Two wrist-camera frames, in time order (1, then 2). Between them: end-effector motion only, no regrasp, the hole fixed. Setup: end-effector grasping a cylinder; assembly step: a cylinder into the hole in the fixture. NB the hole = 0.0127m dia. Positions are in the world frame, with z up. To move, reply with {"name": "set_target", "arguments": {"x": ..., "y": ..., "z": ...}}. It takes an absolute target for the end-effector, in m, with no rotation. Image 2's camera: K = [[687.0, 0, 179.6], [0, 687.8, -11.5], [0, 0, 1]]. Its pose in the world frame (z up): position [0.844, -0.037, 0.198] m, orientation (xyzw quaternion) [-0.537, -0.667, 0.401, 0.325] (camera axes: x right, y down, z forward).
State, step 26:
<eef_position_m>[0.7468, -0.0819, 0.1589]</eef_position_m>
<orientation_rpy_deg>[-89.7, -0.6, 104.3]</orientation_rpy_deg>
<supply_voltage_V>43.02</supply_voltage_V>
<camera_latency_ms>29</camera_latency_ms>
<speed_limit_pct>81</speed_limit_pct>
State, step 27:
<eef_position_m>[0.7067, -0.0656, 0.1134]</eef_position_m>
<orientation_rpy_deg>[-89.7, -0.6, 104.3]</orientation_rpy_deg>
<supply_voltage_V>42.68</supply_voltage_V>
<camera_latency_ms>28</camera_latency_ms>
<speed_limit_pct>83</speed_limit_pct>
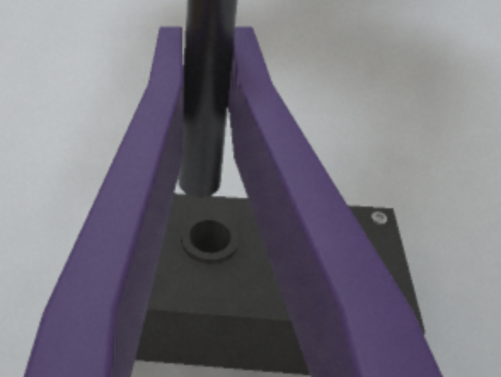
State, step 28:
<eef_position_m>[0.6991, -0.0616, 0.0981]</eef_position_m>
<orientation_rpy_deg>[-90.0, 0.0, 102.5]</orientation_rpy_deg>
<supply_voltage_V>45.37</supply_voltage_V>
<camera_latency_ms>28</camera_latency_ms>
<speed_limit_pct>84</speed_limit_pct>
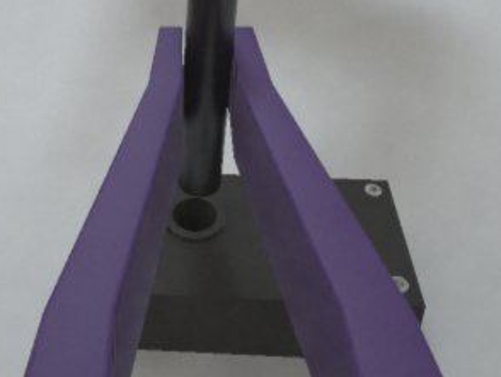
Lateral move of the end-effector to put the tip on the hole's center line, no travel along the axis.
{"name": "set_target", "arguments": {"x": 0.6979, "y": -0.0629, "z": 0.0981}}
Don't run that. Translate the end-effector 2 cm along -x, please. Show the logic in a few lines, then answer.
Now at [0.6991, -0.0616, 0.0981]
Move by [-0.0200, 0.0000, 0.0000]
x: 0.6991 - 0.0200 = 0.6791
y: -0.0616 + 0.0000 = -0.0616
z: 0.0981 + 0.0000 = 0.0981
Answer: {"name": "set_target", "arguments": {"x": 0.6791, "y": -0.0616, "z": 0.0981}}
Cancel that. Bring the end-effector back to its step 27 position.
{"name": "set_target", "arguments": {"x": 0.7067, "y": -0.0656, "z": 0.1134}}
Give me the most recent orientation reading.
[-90.0, 0.0, 102.5]
